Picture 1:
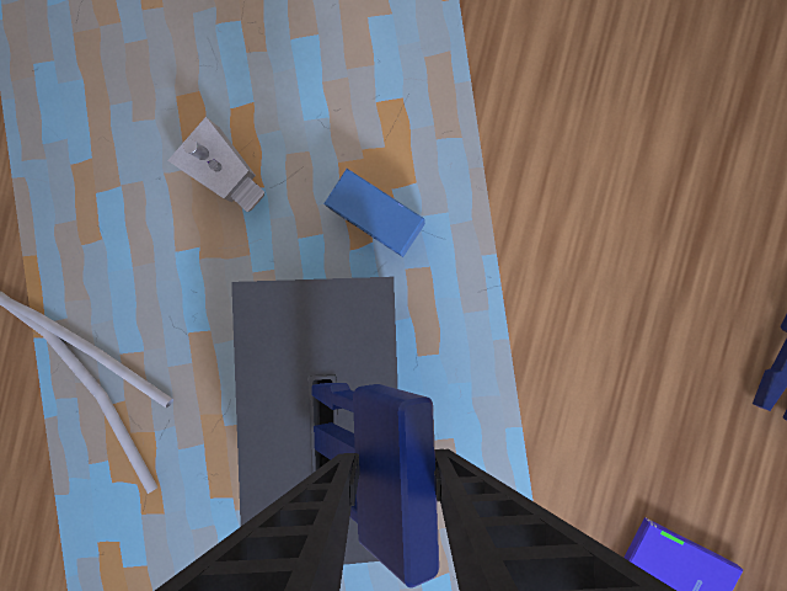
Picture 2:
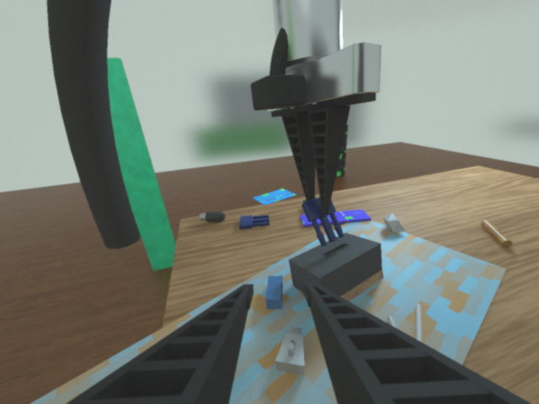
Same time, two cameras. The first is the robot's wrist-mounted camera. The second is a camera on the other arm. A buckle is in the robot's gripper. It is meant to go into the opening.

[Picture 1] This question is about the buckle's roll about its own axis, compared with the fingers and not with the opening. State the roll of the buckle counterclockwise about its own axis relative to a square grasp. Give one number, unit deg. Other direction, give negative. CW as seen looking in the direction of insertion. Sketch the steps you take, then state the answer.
Across its tip, its midline runs from [320, 383] to [324, 487]
Square in the fingers, that would run from [320, 383] to [324, 487]
So it's rolled about 0°
Answer: 0

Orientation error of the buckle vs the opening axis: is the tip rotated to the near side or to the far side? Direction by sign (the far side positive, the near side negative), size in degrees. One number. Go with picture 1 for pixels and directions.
+5

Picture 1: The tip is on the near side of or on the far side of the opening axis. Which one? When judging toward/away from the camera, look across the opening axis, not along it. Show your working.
Picture 1: tip at [322, 435], opening at [324, 433]
Picture 2: tip at [333, 241], opening at [335, 249]
Let g be the gap along the axis, d the offset away from picture 1's camera, and s the offset to the right in picture 1
s ≈ -0.4 mm
In picture 1 it looks 0.6 mm out along the axis: 0.27 g + 0.96 d = 0.6
In picture 2 it looks 9.1 mm out along the axis: 0.89 g + 0.24 d + 0.39 s = 9.1
Solving: g = 11.1 mm, d = -2.5 mm
Answer: near side

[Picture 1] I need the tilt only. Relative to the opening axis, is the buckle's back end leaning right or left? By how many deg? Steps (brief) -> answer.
Tip at [322, 435]
50 mm back along its center line: [415, 488]
If it were straight, that would be at [310, 507]
The difference has a component of 102.5 px right
At about 4.87 px/mm, that's 102.5 / 4.87 = 21.0 mm
Its back end leans asin(21.0 / 50) = 25° that way, so its tip points left
Answer: 25 deg right
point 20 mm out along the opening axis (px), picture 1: [321, 453]
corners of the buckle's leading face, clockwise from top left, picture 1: [311, 384], [329, 382], [333, 484], [315, 489]
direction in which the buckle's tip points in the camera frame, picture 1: [-0.53, 0.03, 0.85]
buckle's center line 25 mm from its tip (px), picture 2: [324, 220]
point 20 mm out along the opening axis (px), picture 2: [334, 233]
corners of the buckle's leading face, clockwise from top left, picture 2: [321, 246], [341, 237], [344, 236], [324, 245]
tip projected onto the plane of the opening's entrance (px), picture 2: [334, 250]
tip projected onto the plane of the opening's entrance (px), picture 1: [324, 425]

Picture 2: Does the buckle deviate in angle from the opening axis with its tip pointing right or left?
right

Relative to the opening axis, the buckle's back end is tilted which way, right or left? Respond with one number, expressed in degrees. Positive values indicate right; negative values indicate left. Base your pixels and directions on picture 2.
-17
